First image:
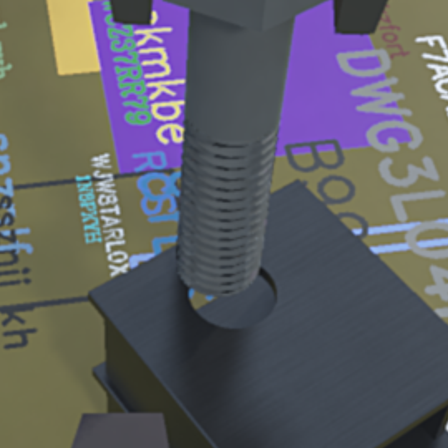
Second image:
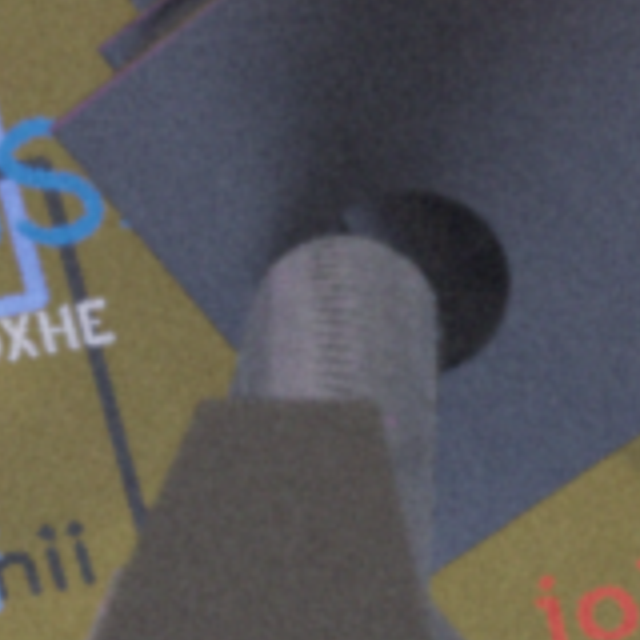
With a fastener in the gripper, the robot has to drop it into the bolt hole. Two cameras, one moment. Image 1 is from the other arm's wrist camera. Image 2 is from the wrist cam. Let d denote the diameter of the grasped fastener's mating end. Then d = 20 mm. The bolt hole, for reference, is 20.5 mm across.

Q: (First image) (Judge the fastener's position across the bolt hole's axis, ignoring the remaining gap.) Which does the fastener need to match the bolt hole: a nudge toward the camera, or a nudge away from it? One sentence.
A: It needs a nudge toward the camera.
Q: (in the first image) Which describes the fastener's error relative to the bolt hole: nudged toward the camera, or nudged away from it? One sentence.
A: It's nudged away from the camera.
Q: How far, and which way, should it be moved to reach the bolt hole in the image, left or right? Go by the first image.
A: 4 mm right
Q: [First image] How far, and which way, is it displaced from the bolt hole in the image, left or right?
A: 4 mm left
